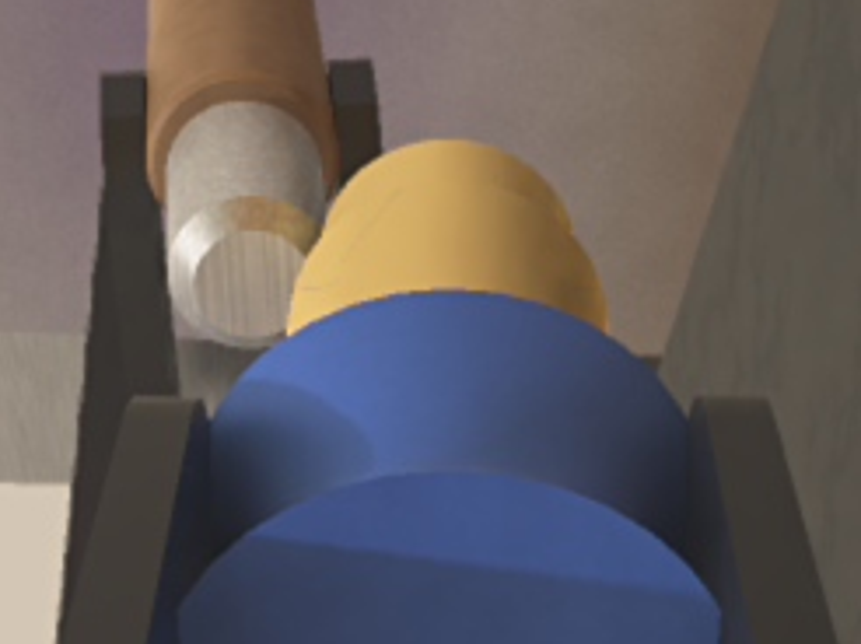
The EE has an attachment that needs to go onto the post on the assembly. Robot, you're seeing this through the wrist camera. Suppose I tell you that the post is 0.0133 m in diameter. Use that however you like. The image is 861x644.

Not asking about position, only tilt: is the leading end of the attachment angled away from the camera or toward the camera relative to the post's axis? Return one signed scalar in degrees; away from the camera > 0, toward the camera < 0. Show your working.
If it were straight, the attachment would be seen about 27° from end-on
It's seen about 26° from end-on
Its tail end leans 27 - 26 = 1° toward the camera, so its leading end points away from the camera
=> 1
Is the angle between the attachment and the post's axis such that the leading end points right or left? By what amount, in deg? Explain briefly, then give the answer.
Leading end at x=448, y=258
30 mm back along its center line: x=448, y=457
If it were straight, that would be at x=495, y=456
The difference has a component of 46.4 px left
At about 14.91 px/mm, that's 46.4 / 14.91 = 3.1 mm
Its tail end leans asin(3.1 / 30) = 6° that way, so its leading end points right
=> right, 6 deg
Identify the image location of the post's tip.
x=252, y=284
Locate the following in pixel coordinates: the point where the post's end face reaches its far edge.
x=262, y=336
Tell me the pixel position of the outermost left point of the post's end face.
x=194, y=293
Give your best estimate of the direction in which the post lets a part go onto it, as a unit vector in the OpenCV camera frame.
[-0.10, -0.58, 0.81]
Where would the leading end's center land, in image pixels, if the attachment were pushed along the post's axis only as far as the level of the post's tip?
x=446, y=249
